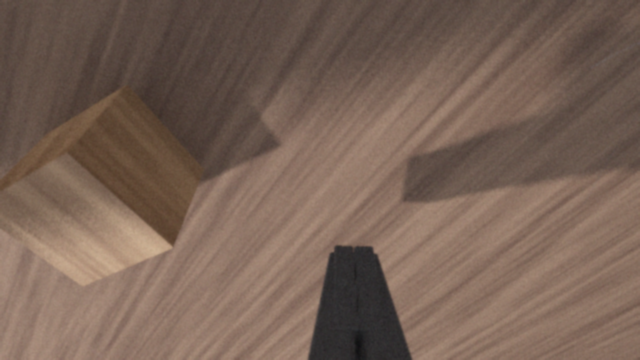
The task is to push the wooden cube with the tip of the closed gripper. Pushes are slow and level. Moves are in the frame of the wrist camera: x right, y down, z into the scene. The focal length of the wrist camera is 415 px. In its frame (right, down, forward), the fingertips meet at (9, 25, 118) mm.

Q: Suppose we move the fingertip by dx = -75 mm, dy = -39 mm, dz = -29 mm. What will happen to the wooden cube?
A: It slides, and turns counterclockwise by about 25° (seen from above).

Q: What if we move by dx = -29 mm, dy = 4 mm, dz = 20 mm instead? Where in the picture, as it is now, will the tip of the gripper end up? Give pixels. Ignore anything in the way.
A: (260, 267)

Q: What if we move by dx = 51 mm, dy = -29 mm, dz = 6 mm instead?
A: (518, 167)

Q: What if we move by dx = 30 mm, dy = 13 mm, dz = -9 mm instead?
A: (466, 323)
